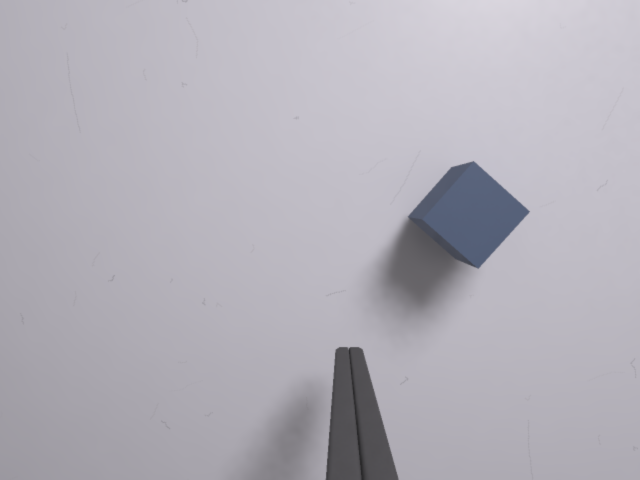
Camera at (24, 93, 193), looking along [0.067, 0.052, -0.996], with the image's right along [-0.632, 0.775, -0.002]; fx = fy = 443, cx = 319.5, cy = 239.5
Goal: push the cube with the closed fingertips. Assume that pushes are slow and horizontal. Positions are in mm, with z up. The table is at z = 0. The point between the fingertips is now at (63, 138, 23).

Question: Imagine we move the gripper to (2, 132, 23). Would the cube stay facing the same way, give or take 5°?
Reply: No.

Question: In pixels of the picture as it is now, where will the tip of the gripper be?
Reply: (437, 222)

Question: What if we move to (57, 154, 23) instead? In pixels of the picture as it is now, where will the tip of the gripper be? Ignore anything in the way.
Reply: (389, 364)
